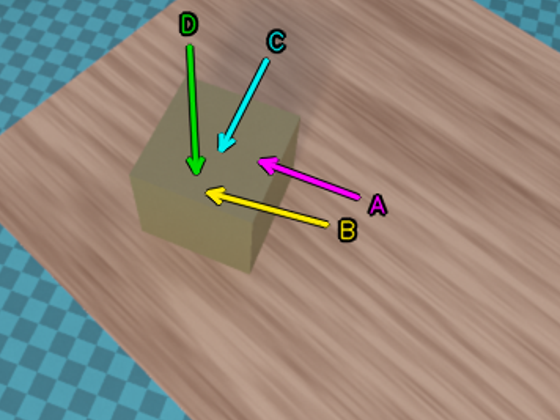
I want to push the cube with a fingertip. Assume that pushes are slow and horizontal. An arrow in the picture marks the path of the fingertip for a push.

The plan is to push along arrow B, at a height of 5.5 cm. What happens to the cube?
It slides, and turns clockwise by about 40° (seen from above).
